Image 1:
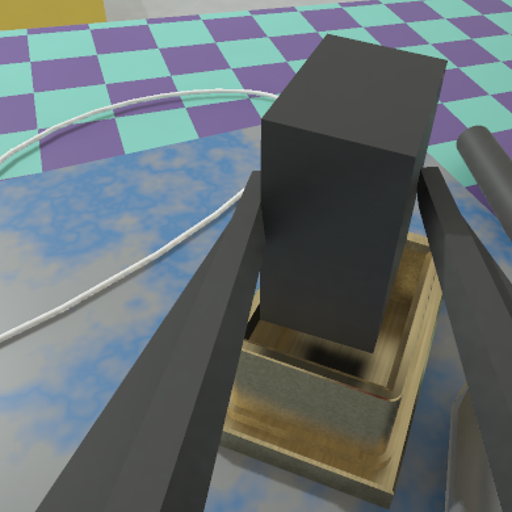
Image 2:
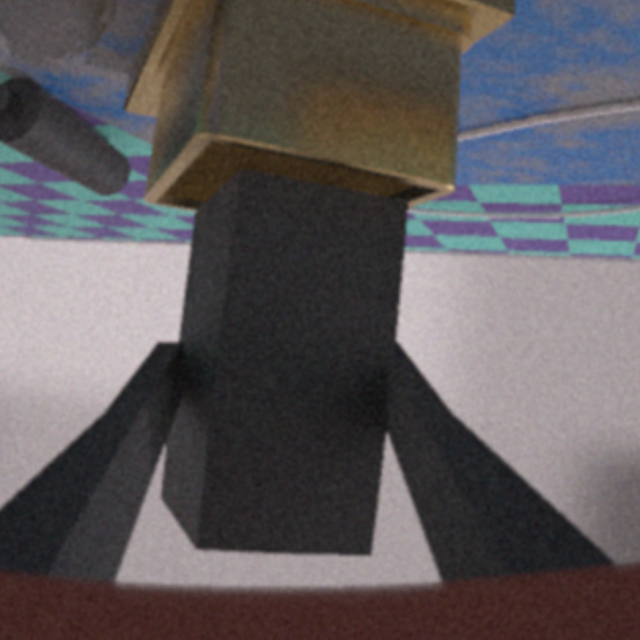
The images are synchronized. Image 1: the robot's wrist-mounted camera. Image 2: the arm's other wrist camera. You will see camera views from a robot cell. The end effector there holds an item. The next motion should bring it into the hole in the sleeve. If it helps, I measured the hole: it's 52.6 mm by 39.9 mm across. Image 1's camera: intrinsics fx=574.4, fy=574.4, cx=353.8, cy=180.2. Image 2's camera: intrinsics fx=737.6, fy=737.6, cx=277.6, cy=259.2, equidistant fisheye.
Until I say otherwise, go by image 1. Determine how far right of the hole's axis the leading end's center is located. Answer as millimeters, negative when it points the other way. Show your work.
Leading end at [339, 277], hole at [346, 288]
Gap along the axis ≈ 1.3 mm
Pushed straight in, it lands at [338, 280]
Its miss has a component of 8.7 px left
Scale that way ≈ 3.26 px/mm
Offset = 8.7 / 3.26 = 2.7 mm
Answer: -2.7

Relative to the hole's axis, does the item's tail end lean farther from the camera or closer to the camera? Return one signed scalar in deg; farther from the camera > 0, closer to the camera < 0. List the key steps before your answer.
If it were straight, the item would be seen about 42° from end-on
It's seen about 42° from end-on
Its tail end leans 42 - 42 = 0°
Answer: 0

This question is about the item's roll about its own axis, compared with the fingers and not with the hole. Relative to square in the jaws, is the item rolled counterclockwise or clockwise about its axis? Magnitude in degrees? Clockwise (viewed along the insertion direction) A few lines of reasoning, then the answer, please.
Across its leading end, its midline runs from [288, 263] to [391, 292]
Square in the fingers, that would run from [285, 274] to [392, 280]
So it's rolled about 17° clockwise
Answer: Clockwise, 17 degrees

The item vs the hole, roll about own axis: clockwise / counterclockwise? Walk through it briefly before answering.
Across its leading end, its midline runs from [288, 263] to [391, 292]
Matched to the hole, that would run from [289, 261] to [390, 293]
So it's rolled about 2° counterclockwise
Answer: Counterclockwise

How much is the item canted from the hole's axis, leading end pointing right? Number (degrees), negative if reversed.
0

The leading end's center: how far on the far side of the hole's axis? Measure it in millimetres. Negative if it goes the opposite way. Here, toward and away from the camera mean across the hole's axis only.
2.8

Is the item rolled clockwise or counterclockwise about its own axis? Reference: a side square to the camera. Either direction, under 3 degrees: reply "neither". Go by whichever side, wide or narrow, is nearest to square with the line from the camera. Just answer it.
Clockwise
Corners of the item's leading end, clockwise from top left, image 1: [312, 216], [406, 242], [373, 353], [259, 319]
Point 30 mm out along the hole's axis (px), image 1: [357, 216]
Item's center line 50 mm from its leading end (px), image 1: [357, 145]
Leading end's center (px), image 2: [290, 207]
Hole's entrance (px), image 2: [280, 196]
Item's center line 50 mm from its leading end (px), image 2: [263, 445]
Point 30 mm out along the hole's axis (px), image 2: [263, 340]
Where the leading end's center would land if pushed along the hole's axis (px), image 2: [291, 201]

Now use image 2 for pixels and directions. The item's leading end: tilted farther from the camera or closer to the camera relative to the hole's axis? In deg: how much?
0 degrees
